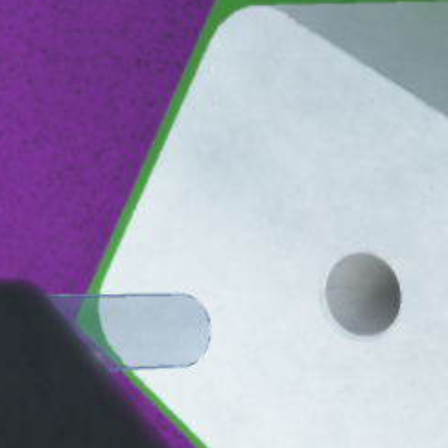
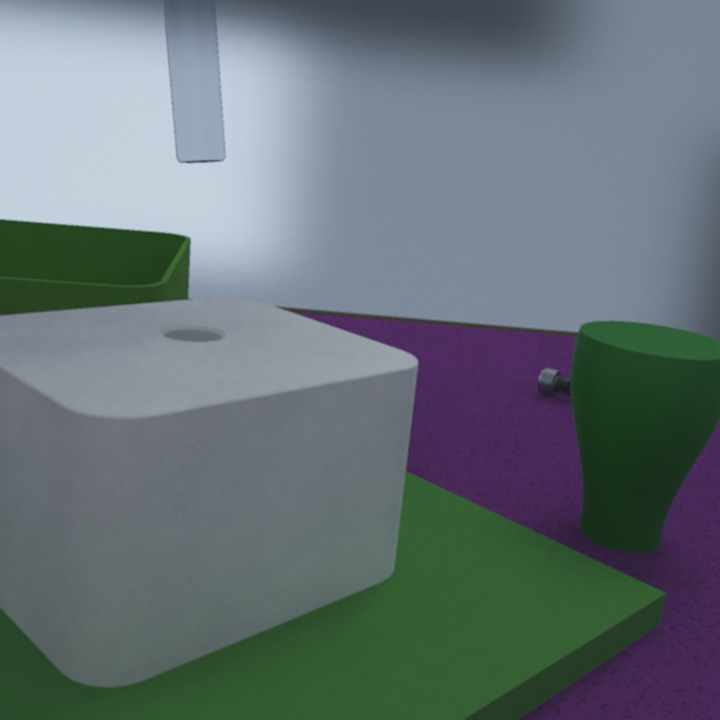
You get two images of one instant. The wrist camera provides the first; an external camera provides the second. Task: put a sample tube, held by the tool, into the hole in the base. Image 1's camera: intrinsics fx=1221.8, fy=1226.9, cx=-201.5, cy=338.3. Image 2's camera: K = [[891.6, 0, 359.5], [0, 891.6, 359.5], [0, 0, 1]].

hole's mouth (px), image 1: (358, 295)
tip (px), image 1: (186, 330)
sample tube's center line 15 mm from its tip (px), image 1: (109, 332)
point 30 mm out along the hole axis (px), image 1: (235, 320)
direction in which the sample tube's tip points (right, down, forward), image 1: [0.89, -0.03, 0.46]
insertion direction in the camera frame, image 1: [0.86, -0.15, 0.48]
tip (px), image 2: (201, 161)
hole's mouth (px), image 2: (193, 333)
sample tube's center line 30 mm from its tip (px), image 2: (190, 22)
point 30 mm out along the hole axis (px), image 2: (199, 208)
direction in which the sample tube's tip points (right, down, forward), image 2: [0.03, 0.96, 0.28]
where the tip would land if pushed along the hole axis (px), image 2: (193, 333)
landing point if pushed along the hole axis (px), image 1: (358, 295)

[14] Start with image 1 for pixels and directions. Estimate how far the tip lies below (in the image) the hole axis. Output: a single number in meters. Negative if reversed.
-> 0.0000
